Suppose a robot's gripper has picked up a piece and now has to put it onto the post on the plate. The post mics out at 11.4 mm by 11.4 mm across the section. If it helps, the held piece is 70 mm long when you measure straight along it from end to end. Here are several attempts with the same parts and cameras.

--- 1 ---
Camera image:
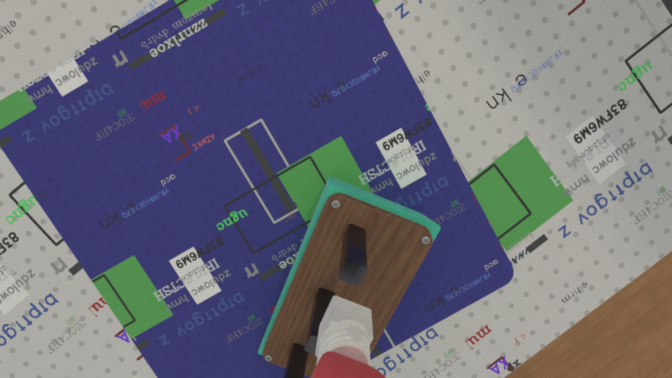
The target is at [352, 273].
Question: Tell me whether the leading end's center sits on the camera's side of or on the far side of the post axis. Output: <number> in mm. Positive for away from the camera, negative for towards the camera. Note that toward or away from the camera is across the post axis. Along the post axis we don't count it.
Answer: 7
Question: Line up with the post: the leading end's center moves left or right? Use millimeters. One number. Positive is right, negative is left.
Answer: 3
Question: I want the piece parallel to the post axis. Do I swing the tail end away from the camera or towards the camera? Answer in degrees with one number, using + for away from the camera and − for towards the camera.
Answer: 3
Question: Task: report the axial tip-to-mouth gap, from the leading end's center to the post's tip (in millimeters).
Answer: 23

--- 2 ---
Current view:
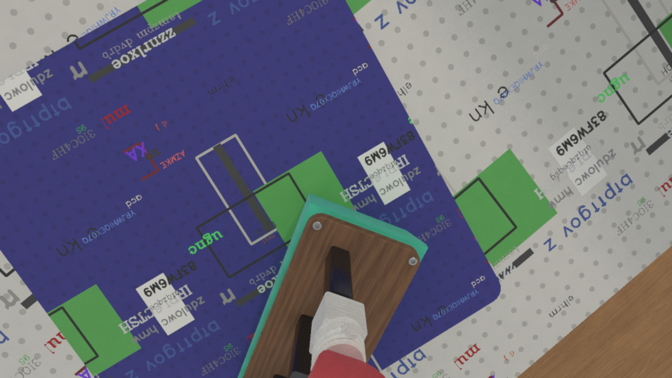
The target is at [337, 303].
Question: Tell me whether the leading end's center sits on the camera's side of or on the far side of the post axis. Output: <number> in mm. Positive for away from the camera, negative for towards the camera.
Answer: 0
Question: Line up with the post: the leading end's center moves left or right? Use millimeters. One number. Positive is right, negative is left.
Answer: 0
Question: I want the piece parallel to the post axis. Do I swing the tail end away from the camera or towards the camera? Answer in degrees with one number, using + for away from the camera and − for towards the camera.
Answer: 0
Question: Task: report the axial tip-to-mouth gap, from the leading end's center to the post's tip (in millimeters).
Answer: 7

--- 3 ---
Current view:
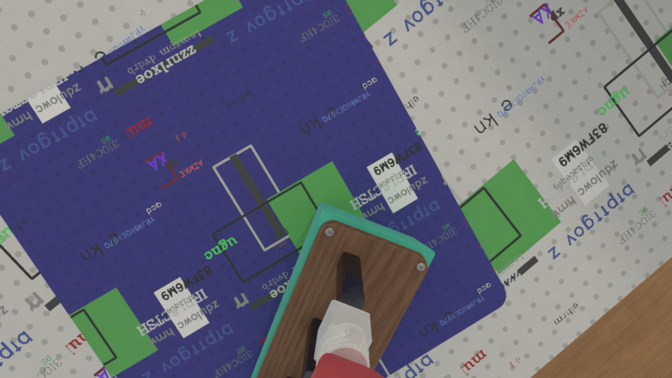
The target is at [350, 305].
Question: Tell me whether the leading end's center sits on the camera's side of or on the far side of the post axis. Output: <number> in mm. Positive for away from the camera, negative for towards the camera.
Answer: -1
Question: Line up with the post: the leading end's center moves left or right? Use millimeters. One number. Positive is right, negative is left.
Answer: 3
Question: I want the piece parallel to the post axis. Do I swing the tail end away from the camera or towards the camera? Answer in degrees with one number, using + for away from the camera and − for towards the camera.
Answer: 3
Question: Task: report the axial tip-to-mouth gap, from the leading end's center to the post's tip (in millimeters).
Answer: 14

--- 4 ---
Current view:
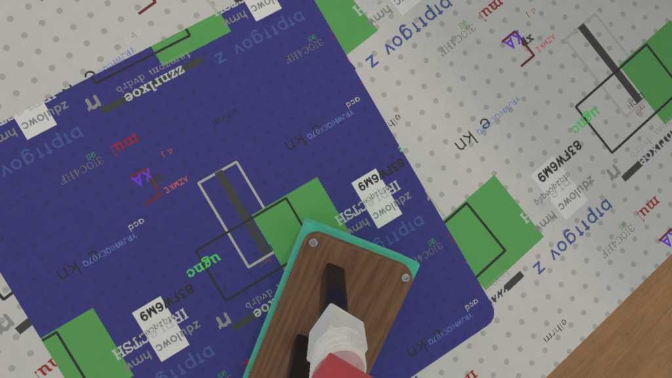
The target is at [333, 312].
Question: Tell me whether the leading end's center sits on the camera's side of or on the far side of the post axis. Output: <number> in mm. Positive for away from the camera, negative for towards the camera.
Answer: 1
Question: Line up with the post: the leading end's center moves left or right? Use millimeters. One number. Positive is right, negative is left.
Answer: -1
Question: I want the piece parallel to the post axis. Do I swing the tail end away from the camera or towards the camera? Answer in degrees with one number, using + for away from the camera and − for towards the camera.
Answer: 0
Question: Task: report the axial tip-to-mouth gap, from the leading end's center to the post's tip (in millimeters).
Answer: 11

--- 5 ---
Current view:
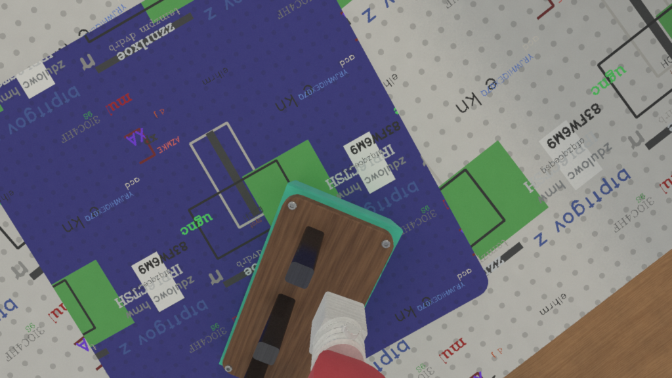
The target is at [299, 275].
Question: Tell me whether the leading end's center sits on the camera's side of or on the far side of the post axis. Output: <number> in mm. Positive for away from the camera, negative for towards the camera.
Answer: 5
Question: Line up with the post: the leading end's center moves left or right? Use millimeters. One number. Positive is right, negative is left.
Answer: -20
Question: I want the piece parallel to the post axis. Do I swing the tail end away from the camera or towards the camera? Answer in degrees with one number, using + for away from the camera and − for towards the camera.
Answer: -1
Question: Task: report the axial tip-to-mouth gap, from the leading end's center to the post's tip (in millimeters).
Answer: 14

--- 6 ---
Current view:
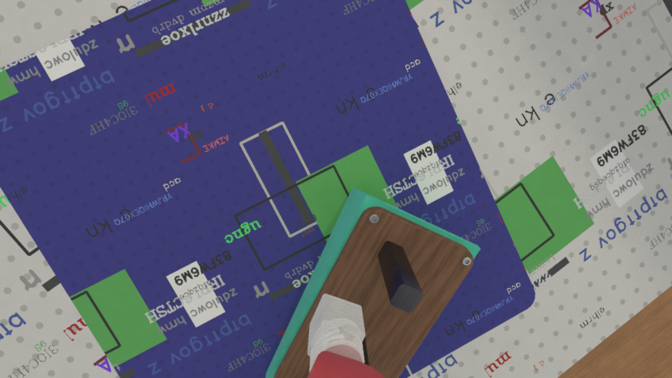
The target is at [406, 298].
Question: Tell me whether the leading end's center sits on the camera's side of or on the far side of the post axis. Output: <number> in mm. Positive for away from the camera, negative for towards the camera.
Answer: 2
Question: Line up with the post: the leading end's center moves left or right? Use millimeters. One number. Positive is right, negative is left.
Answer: 31
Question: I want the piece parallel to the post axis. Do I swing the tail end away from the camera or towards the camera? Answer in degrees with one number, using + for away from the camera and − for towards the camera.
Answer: 0
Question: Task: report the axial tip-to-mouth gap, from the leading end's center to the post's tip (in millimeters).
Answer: 1

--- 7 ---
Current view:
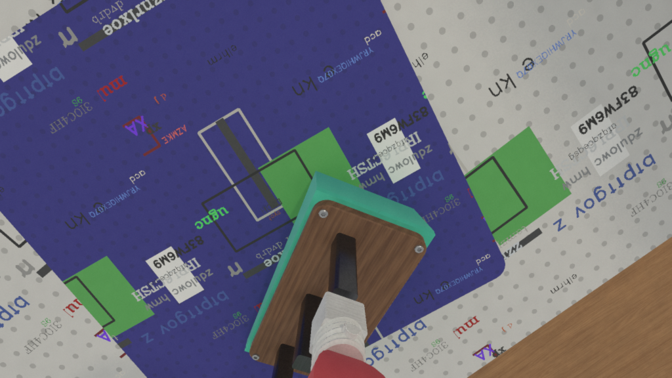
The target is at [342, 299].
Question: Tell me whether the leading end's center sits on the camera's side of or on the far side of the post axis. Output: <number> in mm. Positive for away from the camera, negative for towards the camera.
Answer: -1
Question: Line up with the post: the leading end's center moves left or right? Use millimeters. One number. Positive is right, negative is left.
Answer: 2
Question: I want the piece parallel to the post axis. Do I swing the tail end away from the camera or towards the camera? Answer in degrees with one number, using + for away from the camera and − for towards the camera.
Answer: 9
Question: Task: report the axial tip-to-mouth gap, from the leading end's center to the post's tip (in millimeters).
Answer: 9

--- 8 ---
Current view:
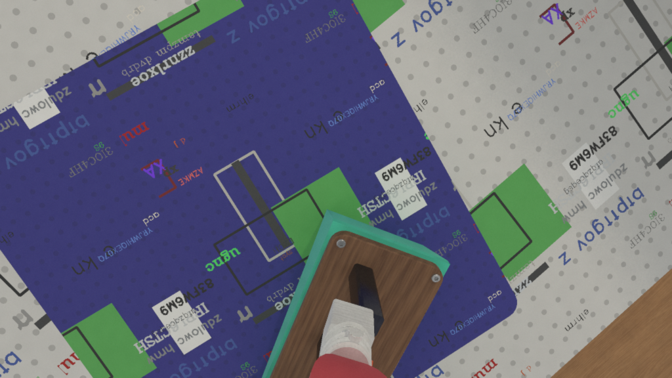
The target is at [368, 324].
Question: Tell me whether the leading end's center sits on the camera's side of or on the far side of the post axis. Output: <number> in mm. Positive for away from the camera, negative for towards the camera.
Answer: -5
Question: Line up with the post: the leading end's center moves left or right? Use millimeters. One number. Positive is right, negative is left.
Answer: 9
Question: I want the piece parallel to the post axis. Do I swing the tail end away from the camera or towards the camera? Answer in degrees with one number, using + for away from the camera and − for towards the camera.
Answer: 3
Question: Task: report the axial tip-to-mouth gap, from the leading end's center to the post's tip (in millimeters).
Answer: 3
